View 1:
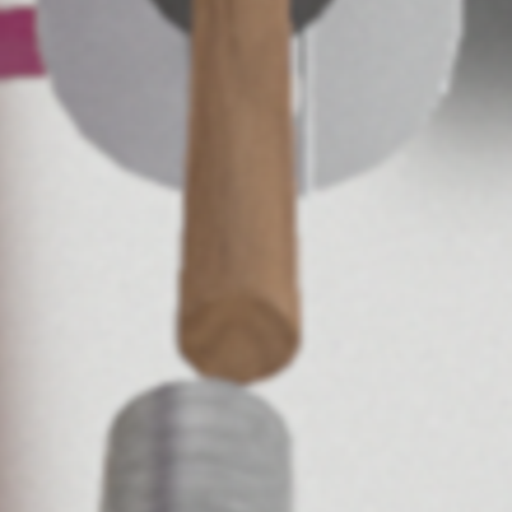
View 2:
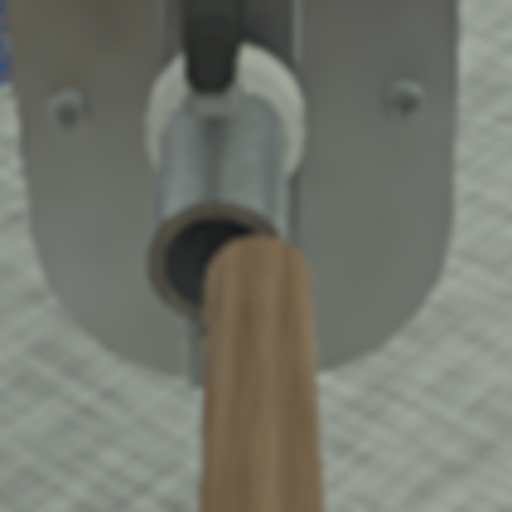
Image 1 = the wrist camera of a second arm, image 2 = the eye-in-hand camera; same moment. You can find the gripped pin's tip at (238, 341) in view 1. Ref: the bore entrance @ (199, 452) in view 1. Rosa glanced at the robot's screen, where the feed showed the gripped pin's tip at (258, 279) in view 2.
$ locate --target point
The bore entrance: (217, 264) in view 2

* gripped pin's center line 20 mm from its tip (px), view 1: (240, 170)
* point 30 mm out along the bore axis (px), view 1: (208, 189)
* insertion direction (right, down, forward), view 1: [-0.03, 0.60, -0.80]
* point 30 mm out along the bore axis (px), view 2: (205, 488)
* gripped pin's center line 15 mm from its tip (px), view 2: (260, 388)
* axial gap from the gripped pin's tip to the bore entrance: 6.6 mm
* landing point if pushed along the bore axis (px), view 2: (259, 238)
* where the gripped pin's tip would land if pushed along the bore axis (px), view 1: (237, 408)

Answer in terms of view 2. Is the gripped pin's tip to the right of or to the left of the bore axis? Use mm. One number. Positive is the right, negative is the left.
+3.3

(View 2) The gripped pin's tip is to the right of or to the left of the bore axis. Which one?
right

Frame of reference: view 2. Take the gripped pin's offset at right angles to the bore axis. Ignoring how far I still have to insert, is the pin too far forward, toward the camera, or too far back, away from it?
It's too far forward.

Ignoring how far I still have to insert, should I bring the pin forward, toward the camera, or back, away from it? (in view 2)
I should bring it back.
